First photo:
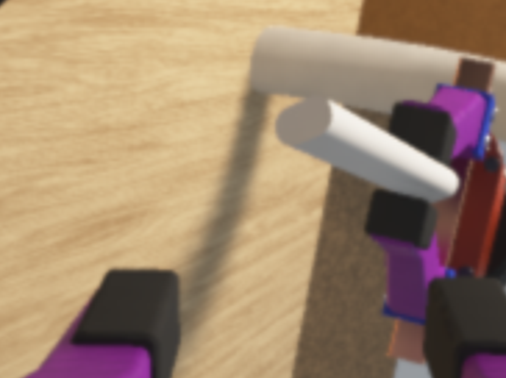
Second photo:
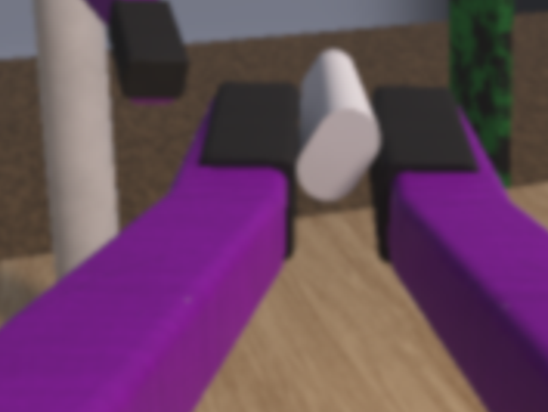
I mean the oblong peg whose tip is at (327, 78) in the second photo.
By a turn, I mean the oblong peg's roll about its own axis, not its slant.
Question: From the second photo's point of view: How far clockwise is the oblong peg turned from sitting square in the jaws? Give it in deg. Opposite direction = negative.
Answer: 31

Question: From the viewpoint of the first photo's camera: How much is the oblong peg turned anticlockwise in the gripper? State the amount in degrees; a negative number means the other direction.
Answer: 31

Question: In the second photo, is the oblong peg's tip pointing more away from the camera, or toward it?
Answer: Away

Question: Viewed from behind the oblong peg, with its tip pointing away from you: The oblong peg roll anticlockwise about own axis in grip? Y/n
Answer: No

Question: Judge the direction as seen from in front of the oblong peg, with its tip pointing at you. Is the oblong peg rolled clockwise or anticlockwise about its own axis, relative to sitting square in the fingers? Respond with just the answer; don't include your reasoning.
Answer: Anticlockwise
